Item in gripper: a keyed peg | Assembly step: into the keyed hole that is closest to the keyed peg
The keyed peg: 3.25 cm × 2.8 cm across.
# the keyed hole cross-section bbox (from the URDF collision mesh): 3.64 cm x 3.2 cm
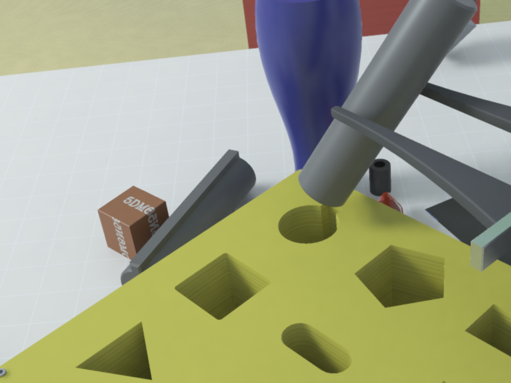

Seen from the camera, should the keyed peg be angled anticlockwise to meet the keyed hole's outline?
Yes
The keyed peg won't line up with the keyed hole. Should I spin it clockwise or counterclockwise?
Spin it 3° counterclockwise.
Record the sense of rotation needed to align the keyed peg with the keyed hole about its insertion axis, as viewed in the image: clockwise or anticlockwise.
anticlockwise
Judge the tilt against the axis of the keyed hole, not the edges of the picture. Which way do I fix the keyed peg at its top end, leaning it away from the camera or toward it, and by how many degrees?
Toward the camera, 3°
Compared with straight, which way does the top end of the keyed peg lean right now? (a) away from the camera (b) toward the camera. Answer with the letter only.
a
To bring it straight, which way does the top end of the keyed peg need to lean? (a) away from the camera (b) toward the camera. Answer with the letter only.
b
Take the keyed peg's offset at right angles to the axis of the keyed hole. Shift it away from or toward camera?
Toward
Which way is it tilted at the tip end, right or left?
left
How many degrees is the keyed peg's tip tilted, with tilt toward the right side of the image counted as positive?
-33°
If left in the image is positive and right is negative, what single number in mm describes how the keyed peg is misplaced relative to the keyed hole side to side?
-7.9 mm
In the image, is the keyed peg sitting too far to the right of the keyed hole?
Yes
